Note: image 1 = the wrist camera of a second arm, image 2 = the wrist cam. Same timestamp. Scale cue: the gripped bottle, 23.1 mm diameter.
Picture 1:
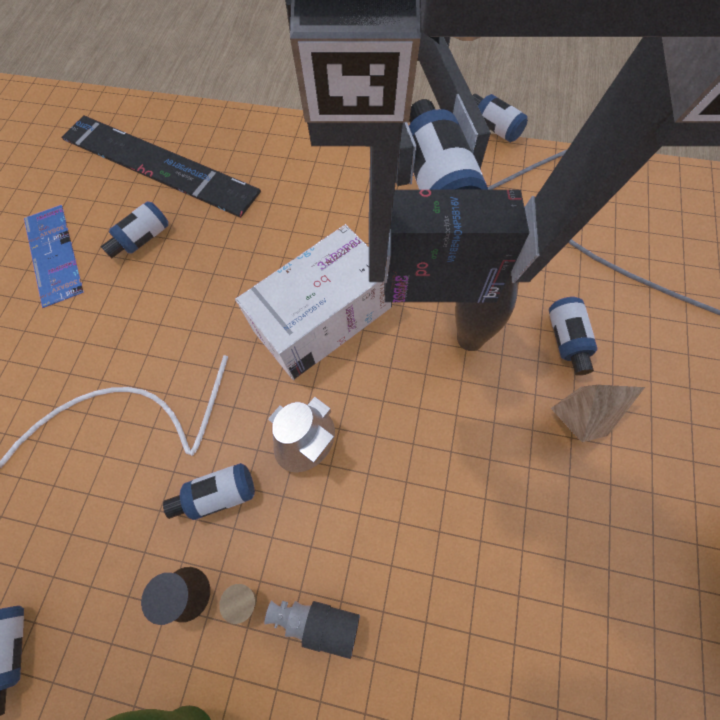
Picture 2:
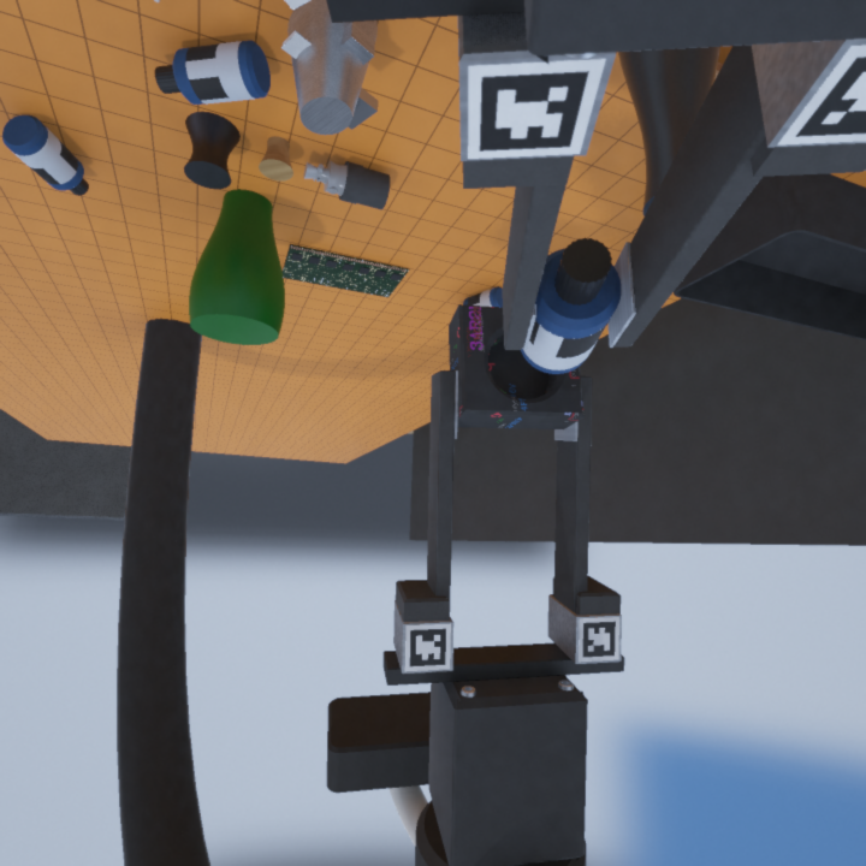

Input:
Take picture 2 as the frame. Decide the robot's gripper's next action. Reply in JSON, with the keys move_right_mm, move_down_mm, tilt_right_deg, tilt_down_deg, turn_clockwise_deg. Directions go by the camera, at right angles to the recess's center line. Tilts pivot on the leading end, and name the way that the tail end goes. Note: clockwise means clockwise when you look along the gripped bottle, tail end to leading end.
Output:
{"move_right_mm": -5.5, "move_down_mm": 2.7, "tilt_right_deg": 13, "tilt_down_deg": -2, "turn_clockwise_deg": 0}
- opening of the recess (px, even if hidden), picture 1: [448, 226]
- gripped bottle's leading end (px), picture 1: [459, 205]
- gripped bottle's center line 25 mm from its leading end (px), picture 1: [439, 157]
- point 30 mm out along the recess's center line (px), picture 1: [442, 165]
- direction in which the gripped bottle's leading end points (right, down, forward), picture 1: [0.23, 0.89, -0.40]
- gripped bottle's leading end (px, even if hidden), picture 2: [554, 341]
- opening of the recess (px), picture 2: [525, 362]
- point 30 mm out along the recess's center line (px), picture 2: [559, 325]
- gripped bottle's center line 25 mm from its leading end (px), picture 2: [567, 308]
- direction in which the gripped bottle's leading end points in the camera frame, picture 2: [0.05, 0.22, 0.97]
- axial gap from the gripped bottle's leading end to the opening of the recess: 12.4 mm
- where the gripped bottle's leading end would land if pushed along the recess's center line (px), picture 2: [540, 355]
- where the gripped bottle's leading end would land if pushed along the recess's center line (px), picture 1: [462, 231]
